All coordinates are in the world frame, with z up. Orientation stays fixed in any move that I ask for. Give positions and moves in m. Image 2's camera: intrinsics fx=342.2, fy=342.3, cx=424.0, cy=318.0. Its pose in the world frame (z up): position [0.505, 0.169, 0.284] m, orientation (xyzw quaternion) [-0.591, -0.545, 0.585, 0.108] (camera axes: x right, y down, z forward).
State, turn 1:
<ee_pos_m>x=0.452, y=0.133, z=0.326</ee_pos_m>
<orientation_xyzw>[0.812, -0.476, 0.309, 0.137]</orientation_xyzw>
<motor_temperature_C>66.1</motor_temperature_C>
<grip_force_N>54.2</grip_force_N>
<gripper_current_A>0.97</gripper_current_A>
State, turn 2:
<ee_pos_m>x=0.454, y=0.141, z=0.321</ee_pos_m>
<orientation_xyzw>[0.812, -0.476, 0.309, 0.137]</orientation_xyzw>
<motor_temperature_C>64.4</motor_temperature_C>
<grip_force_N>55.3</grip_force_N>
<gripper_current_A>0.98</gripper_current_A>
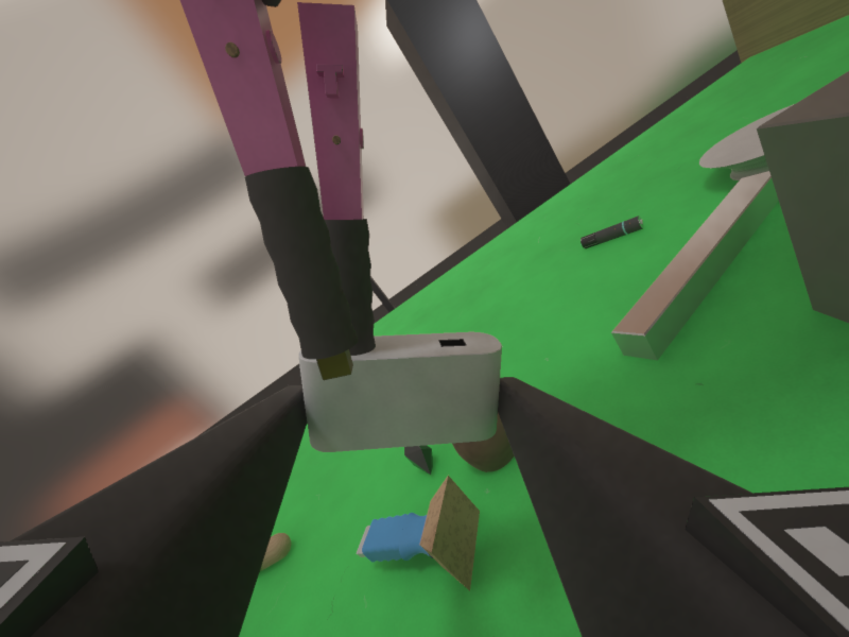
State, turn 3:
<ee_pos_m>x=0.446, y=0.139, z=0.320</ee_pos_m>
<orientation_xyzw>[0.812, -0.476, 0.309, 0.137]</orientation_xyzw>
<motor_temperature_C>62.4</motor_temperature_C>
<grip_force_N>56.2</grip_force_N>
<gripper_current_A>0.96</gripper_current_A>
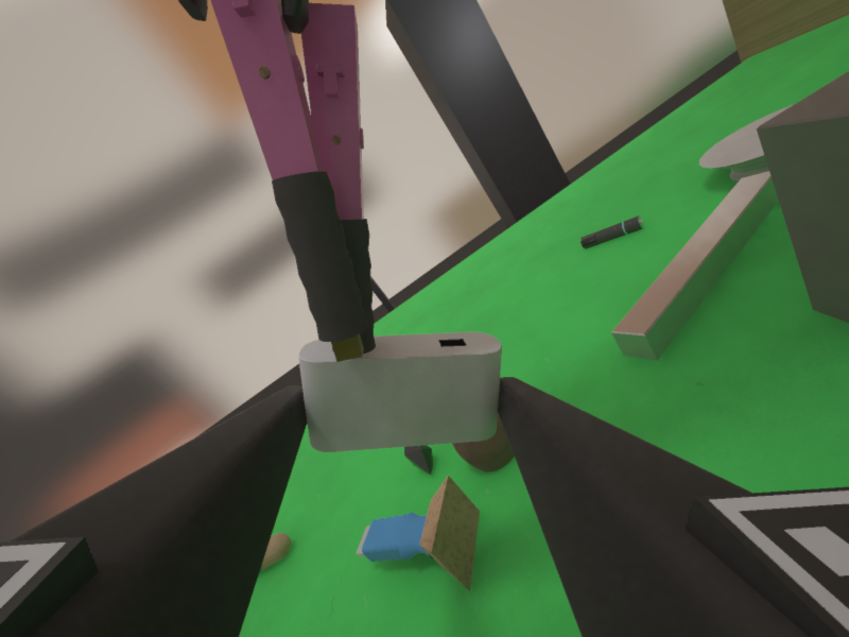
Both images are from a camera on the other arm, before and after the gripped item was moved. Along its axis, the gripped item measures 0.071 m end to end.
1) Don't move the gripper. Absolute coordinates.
x=0.446, y=0.139, z=0.320
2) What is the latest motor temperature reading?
62.4 C
